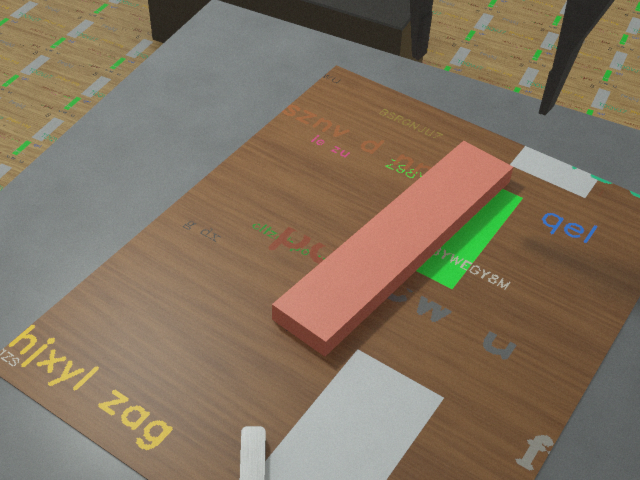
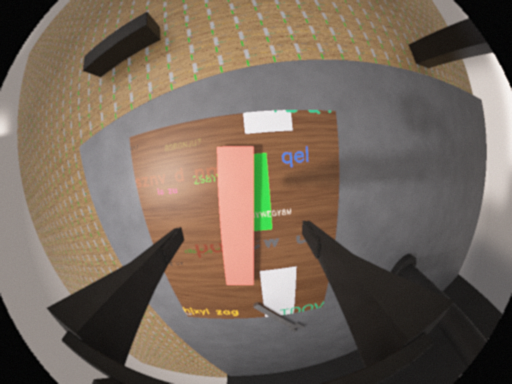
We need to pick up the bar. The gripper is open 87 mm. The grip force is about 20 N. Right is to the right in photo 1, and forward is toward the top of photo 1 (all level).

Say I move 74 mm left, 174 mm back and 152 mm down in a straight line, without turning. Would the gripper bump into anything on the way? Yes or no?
Yes
